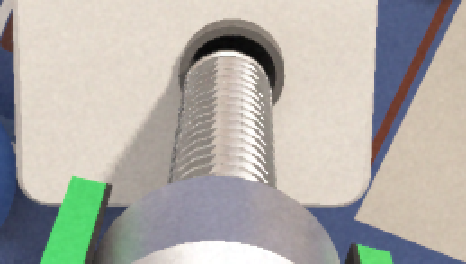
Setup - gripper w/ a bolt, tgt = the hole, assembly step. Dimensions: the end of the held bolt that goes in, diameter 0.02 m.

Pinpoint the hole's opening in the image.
[231, 76]
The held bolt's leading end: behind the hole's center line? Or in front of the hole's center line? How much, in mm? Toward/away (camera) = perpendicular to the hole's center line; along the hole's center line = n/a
0.4 mm behind
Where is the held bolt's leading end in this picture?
[226, 91]
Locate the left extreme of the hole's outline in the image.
[187, 74]
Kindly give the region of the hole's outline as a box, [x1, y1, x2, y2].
[187, 34, 275, 117]
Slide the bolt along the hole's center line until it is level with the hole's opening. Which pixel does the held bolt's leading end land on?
[227, 78]
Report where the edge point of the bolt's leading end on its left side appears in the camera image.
[185, 89]
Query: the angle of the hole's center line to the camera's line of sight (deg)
25
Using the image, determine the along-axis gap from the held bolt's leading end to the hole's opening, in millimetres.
6.7
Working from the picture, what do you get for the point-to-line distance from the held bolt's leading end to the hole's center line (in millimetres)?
1.0
